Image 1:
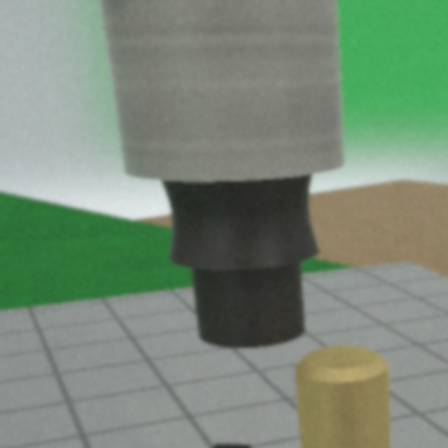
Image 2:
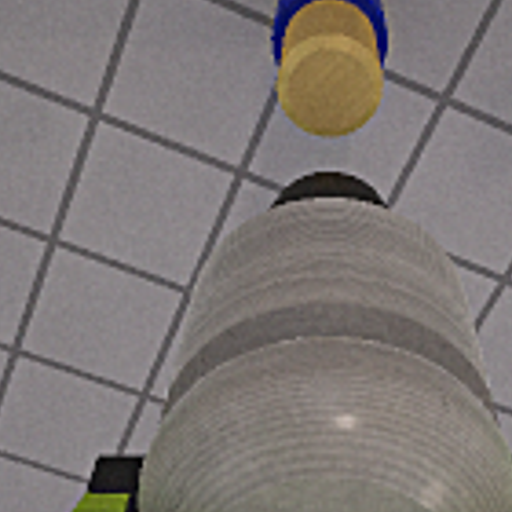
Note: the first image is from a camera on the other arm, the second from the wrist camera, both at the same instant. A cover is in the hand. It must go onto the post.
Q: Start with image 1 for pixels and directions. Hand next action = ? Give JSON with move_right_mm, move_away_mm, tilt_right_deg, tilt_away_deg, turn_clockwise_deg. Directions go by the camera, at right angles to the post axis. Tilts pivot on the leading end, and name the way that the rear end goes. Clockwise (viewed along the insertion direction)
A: {"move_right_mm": 17.6, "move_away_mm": -19.5, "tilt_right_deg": 0, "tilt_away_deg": 0, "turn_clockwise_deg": 0}
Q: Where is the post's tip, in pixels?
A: [340, 356]
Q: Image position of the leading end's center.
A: [252, 333]
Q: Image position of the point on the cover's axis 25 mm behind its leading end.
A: [241, 212]
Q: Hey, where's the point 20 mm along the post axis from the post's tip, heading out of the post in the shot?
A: [335, 254]
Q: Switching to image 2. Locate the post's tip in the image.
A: [329, 90]
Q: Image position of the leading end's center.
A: [329, 226]
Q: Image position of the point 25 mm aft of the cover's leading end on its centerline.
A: [329, 295]
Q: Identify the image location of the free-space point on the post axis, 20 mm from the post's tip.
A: [330, 131]
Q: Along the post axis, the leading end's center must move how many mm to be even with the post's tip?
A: 0.2 mm
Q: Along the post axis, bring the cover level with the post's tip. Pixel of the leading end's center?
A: [329, 226]
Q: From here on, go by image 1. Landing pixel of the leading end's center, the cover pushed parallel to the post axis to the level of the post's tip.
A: [252, 333]
